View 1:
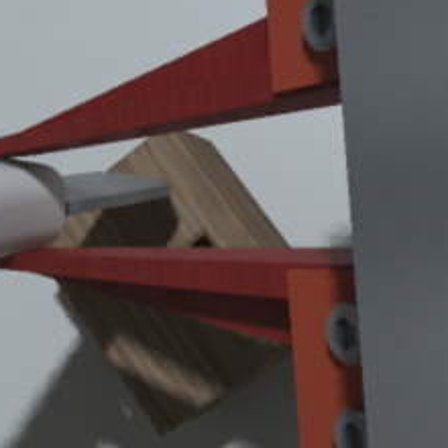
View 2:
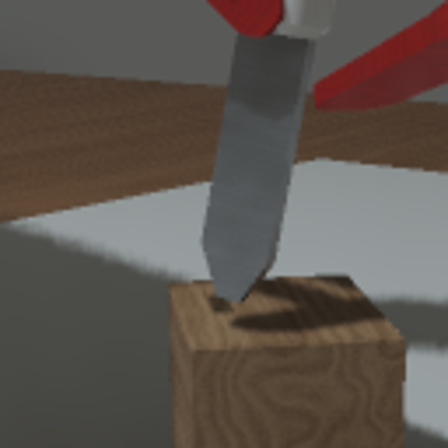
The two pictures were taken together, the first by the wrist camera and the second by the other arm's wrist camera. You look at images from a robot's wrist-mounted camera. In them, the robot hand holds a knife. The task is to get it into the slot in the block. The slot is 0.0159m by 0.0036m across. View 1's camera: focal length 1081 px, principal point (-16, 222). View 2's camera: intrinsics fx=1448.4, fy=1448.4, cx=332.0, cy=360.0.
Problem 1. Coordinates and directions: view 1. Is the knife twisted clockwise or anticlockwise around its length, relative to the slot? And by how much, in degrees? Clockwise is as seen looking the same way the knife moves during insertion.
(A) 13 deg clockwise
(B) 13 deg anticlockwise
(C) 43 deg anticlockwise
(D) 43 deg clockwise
C
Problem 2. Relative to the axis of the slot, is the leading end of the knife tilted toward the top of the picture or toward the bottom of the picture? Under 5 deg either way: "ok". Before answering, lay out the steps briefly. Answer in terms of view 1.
Leading end at (152, 180)
30 mm back along its center line: (73, 193)
If it were straight, that would be at (98, 167)
The difference has a component of 24.1 px toward the bottom of the picture
At about 6.26 px/mm, that's 24.1 / 6.26 = 3.8 mm
Its back end leans asin(3.8 / 30) = 7° that way, so its leading end points toward the top of the picture
So: up
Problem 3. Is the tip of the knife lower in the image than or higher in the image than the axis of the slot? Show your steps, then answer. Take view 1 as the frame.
Leading end at (152, 180), slot at (221, 274)
Gap along the axis ≈ 5.5 mm
Pushed straight in, it lands at (161, 182)
Its miss has a component of 93.3 px toward the top of the picture
Scale that way ≈ 5.39 px/mm
Offset = 93.3 / 5.39 = 17.3 mm
So: higher
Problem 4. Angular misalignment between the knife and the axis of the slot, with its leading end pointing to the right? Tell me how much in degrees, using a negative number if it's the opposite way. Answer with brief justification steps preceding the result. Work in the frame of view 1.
Leading end at (152, 180)
30 mm back along its center line: (73, 193)
If it were straight, that would be at (98, 167)
The difference has a component of 26.3 px to the left
At about 5.92 px/mm, that's 26.3 / 5.92 = 4.4 mm
Its back end leans asin(4.4 / 30) = 8° that way, so its leading end points to the right
So: 8
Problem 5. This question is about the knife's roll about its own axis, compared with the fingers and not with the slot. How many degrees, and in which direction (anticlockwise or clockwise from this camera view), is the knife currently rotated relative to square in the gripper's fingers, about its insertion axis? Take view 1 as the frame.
14°, clockwise
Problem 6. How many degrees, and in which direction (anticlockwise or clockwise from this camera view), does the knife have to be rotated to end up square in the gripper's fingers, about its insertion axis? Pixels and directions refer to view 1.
14°, anticlockwise
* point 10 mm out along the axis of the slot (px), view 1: (208, 275)
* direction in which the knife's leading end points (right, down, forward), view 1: [0.55, -0.10, 0.83]
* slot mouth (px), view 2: (221, 301)
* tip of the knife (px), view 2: (229, 299)
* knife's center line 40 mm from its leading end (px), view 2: (272, 60)
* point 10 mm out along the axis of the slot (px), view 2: (220, 247)
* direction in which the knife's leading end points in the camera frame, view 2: [-0.19, 0.96, 0.23]
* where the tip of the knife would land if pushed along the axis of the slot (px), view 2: (229, 330)
